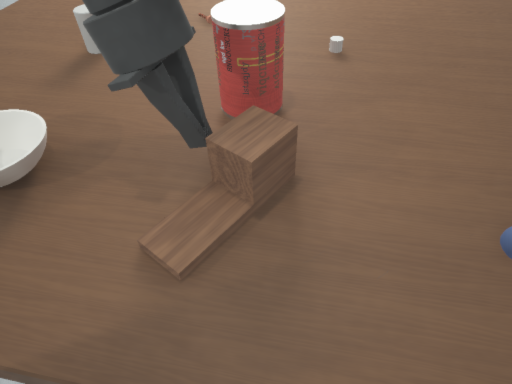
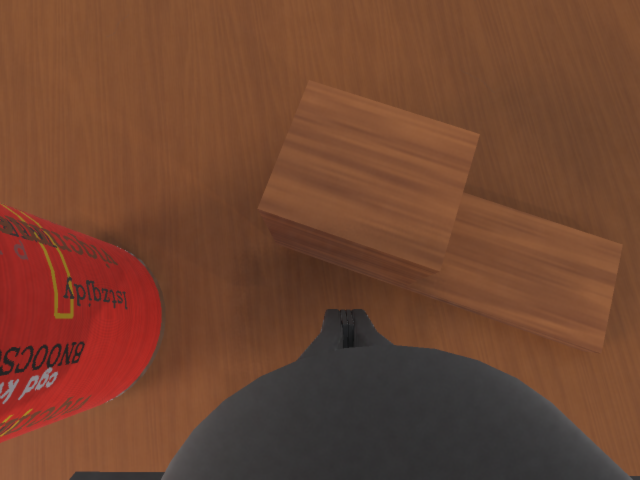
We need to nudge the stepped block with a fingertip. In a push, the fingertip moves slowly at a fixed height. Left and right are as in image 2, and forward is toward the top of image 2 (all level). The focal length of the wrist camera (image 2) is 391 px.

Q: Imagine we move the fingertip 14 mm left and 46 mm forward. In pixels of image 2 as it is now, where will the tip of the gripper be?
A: (310, 222)

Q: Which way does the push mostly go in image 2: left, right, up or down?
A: up

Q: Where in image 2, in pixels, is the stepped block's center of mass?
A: (394, 213)

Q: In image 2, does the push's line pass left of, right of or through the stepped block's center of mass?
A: Left of it

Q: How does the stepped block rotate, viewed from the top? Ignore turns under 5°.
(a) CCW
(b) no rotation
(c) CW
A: c

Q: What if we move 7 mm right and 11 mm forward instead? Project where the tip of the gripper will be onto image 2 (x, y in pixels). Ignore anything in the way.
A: (362, 309)

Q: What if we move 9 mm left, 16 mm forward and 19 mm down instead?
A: (321, 298)
